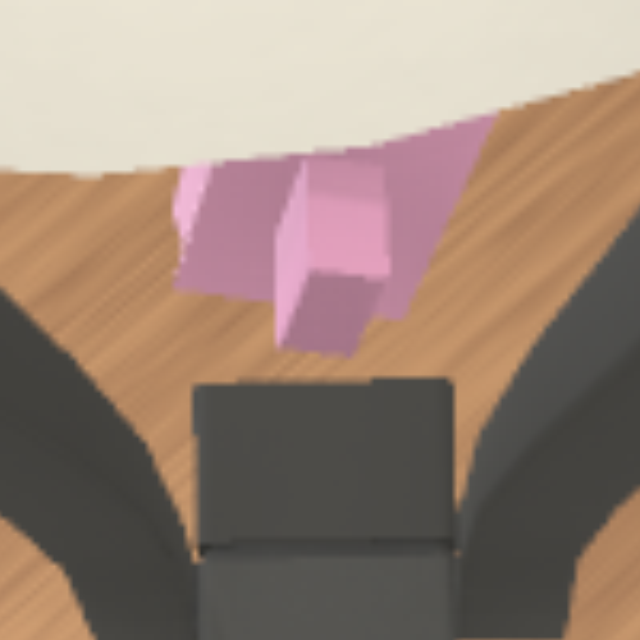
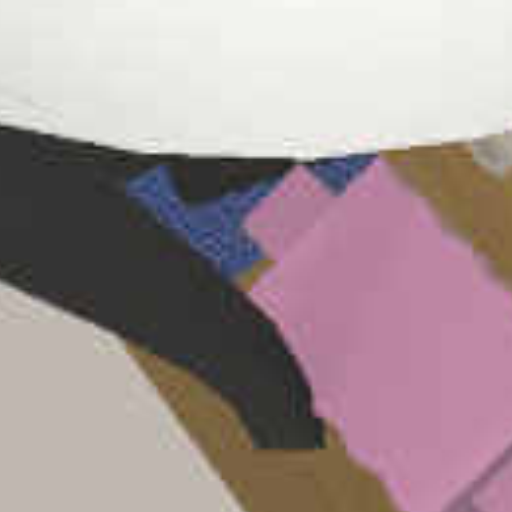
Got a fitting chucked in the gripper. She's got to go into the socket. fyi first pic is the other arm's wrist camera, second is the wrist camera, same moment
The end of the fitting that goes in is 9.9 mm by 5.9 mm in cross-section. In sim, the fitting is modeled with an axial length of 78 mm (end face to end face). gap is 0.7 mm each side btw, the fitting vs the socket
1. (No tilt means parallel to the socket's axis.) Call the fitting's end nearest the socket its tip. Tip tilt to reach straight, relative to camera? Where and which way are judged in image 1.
21° away from the camera.
